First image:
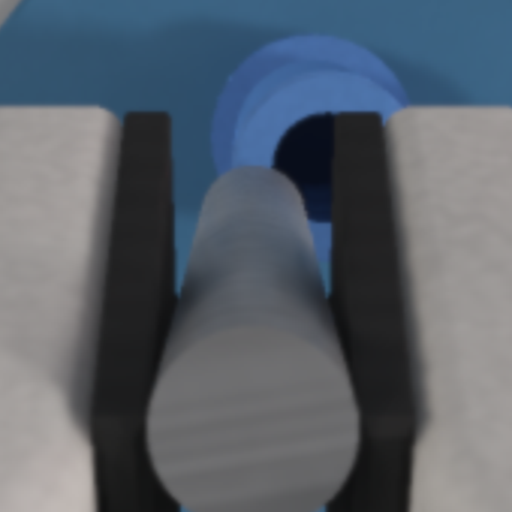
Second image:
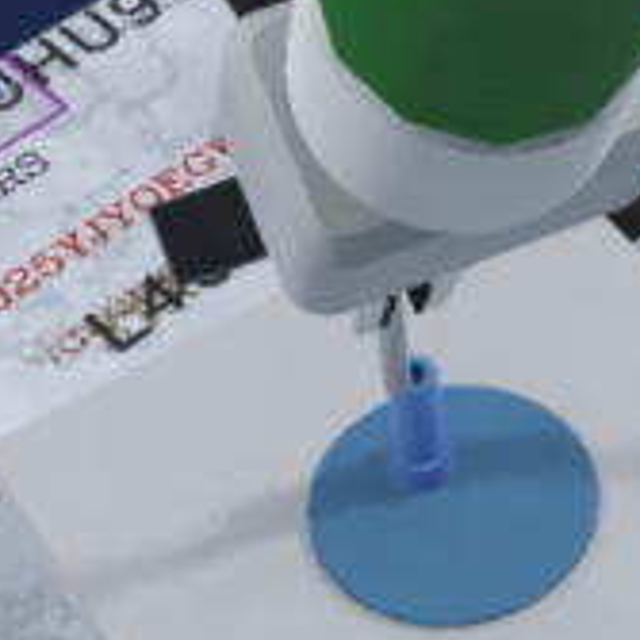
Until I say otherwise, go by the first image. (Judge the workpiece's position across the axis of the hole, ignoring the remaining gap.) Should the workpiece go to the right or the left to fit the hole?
It should go to the right.
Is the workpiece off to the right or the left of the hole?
It's off to the left.
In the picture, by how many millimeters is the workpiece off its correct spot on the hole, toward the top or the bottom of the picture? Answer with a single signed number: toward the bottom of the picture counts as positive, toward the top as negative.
+3.2 mm
